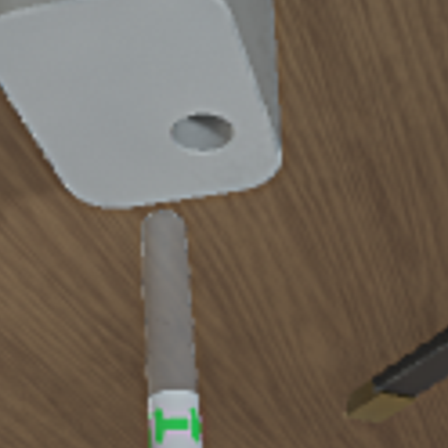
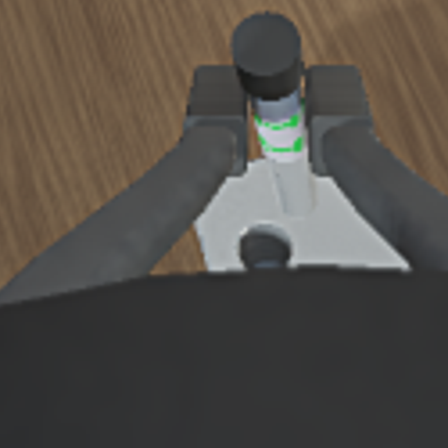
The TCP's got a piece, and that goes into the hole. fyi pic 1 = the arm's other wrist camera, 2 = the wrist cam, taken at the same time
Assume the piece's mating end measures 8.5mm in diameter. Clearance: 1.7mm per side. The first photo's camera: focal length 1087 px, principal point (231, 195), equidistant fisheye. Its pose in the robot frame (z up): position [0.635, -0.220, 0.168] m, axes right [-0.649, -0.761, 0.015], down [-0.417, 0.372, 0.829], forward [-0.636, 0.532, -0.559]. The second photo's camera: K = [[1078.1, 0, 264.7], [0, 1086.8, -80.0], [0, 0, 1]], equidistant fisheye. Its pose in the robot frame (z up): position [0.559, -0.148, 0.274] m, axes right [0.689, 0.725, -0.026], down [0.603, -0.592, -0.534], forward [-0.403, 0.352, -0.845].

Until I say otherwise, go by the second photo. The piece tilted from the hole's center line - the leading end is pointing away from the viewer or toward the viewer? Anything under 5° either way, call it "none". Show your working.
Leading end at (298, 203)
50 mm back along its center line: (280, 113)
If it were straight, that would be at (299, 113)
The difference has a component of 1.2 px away from the viewer
At about 5.58 px/mm, that's 1.2 / 5.58 = 0.2 mm
Its back end leans asin(0.2 / 50) = 0° that way
Answer: none
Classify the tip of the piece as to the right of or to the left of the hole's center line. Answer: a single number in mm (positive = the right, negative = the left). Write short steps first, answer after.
Leading end at (298, 203), hole at (265, 248)
Gap along the axis ≈ 14.4 mm
Pushed straight in, it lands at (298, 223)
Its miss has a component of 34.6 px to the right
Scale that way ≈ 4.55 px/mm
Offset = 34.6 / 4.55 = 7.6 mm
Answer: 7.6
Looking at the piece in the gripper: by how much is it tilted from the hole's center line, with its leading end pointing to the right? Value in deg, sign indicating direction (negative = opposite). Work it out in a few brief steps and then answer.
Leading end at (298, 203)
50 mm back along its center line: (280, 113)
If it were straight, that would be at (299, 113)
The difference has a component of 19.2 px to the left
At about 6.01 px/mm, that's 19.2 / 6.01 = 3.2 mm
Its back end leans asin(3.2 / 50) = 4° that way, so its leading end points to the right
Answer: 4
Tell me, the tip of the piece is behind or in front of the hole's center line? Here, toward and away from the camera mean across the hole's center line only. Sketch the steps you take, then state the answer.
The second photo: leading end at (298, 203), hole at (265, 248)
The first photo: leading end at (162, 213), hole at (202, 135)
Let g be the gap along the axis, d the offset away from the second photo's camera, and s the offset to the right in the second photo
s ≈ 7.6 mm
In the second photo it looks 8.6 mm out along the axis: 0.26 g + 0.96 d - 0.06 s = 8.6
In the first photo it looks 14.9 mm out along the axis: 0.8 g + 0.6 d = 14.9
Solving: g = 14.5 mm, d = 5.5 mm
Answer: behind
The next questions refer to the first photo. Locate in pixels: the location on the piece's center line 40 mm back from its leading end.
(173, 410)
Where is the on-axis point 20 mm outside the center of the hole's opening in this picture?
(202, 222)
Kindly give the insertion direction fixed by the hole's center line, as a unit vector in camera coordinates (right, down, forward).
[-0.02, -0.83, 0.56]
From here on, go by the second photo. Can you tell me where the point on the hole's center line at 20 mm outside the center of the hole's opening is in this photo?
(262, 223)
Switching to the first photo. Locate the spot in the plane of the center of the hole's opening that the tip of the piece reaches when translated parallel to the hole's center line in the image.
(164, 152)
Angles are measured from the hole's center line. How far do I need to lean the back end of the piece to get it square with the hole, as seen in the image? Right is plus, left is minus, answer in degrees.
-4°
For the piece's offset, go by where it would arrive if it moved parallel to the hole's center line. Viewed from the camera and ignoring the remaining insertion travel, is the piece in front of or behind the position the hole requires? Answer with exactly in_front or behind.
behind
